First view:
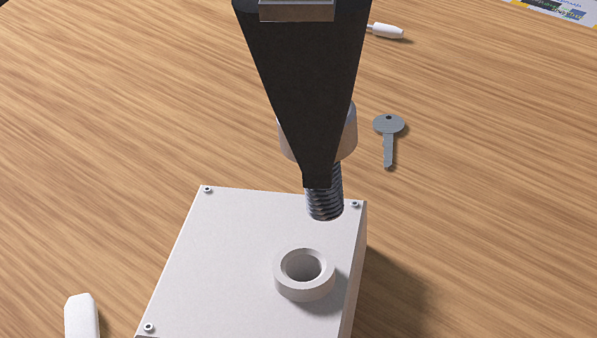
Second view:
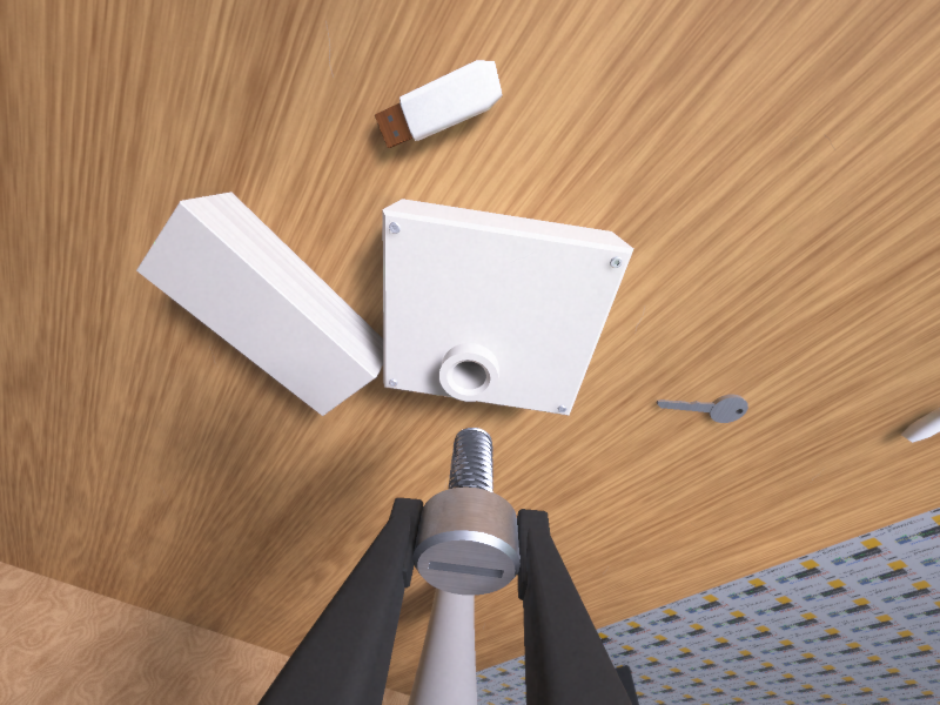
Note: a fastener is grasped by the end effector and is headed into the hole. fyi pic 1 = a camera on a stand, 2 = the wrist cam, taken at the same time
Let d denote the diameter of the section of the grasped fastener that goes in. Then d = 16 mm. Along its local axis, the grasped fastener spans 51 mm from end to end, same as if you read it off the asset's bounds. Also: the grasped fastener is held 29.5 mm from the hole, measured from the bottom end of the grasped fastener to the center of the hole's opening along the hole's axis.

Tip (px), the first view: (325, 209)
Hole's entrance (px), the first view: (303, 264)
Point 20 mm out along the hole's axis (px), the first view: (301, 232)
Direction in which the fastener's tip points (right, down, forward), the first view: [0.10, 0.78, 0.62]
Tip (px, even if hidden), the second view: (473, 441)
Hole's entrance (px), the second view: (468, 378)
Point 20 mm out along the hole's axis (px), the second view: (464, 405)
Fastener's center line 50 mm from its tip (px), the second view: (466, 565)
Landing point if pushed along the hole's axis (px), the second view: (477, 396)
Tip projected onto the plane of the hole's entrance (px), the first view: (327, 257)
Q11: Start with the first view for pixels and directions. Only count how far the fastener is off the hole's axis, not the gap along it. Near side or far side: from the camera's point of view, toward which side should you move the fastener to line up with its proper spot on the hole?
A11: Near side
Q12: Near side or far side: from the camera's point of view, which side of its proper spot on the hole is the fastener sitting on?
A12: Far side
